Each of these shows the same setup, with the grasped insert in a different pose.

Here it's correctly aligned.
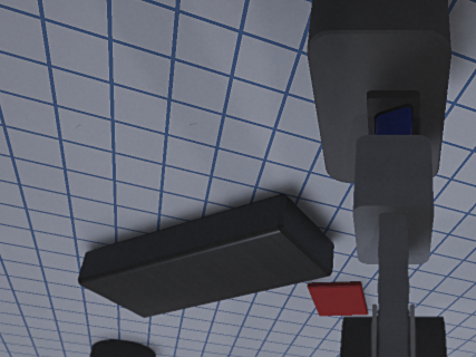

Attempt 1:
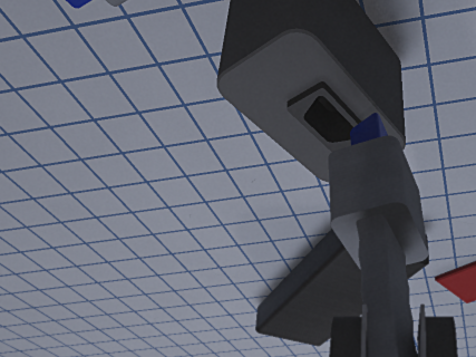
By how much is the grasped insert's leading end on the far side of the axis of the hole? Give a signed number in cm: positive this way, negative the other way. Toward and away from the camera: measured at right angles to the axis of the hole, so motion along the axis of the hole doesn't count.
-0.52
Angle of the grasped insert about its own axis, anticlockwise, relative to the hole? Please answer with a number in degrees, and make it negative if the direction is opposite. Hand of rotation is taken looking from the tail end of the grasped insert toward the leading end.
-16
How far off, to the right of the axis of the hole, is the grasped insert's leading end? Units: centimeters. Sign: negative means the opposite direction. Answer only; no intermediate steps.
0.90
